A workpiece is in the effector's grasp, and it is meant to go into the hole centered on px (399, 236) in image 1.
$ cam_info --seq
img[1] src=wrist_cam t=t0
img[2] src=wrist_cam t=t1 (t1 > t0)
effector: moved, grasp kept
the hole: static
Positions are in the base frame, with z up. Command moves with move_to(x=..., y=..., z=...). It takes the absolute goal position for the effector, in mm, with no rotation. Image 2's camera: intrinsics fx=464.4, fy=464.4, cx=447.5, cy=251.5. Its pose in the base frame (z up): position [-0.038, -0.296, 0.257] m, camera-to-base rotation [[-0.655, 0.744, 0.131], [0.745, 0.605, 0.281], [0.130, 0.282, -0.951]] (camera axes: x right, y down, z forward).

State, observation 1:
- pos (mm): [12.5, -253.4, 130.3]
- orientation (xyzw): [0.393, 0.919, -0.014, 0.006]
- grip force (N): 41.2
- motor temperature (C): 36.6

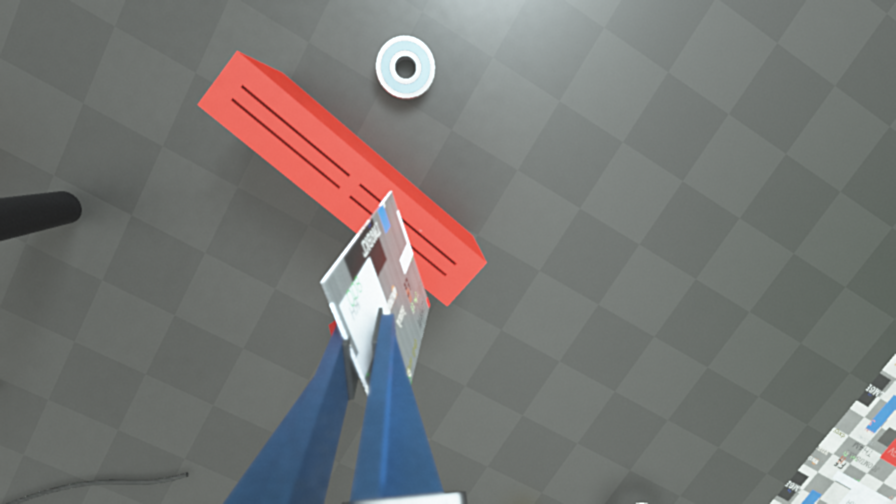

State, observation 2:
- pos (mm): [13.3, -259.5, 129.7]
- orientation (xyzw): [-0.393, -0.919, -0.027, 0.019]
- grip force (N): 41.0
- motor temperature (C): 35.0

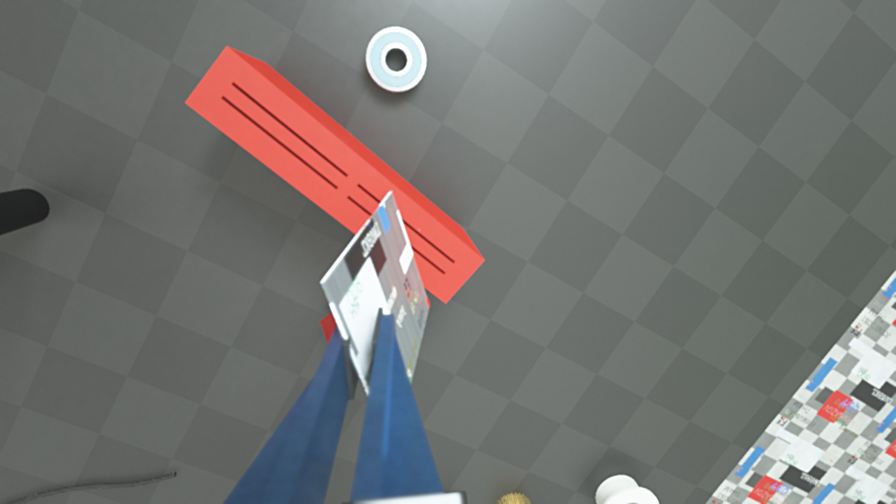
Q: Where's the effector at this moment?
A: [13.3, -259.5, 129.7]
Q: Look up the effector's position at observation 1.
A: [12.5, -253.4, 130.3]
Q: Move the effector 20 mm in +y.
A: move_to(x=13.3, y=-239.5, z=129.7)
